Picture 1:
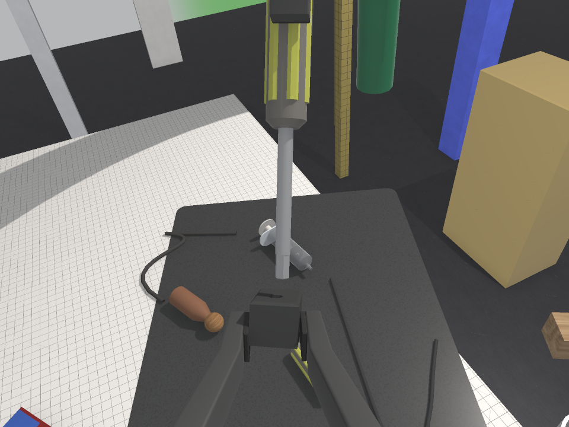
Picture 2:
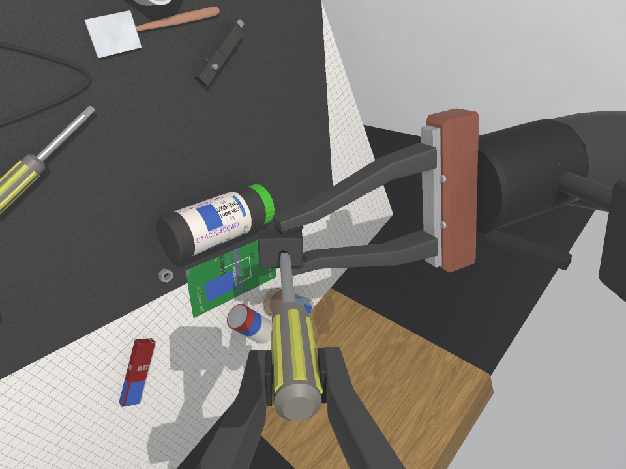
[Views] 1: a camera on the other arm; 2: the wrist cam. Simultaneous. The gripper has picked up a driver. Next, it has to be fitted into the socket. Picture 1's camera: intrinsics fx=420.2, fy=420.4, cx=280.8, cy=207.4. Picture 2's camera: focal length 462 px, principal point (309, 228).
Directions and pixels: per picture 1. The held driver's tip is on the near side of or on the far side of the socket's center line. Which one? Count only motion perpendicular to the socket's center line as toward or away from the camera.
Near side
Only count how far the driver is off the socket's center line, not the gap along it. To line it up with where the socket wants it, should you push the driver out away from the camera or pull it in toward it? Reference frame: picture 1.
Push out
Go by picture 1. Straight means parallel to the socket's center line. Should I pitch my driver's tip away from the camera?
No.
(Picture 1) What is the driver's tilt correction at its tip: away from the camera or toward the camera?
The tip needs 2° toward the camera.
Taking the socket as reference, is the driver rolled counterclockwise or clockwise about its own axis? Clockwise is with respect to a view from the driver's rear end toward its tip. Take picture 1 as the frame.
Clockwise
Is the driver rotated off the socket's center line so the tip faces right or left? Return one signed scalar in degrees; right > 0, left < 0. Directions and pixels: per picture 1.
1
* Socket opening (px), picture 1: (275, 296)
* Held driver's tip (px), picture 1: (282, 278)
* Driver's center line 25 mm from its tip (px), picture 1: (283, 217)
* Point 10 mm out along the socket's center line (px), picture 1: (276, 271)
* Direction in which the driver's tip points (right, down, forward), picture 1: [-0.03, 1.00, 0.06]
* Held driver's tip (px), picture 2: (284, 256)
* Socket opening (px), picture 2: (283, 255)
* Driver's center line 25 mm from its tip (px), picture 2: (286, 277)
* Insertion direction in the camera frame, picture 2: [-0.05, -0.37, 0.93]
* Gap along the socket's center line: 7.8 mm
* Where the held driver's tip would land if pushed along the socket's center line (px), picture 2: (284, 251)
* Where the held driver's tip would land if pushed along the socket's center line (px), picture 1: (281, 296)
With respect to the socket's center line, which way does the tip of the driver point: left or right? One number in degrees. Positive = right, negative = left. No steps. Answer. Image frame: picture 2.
-2
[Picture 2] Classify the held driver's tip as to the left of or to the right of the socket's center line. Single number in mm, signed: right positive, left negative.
0.8
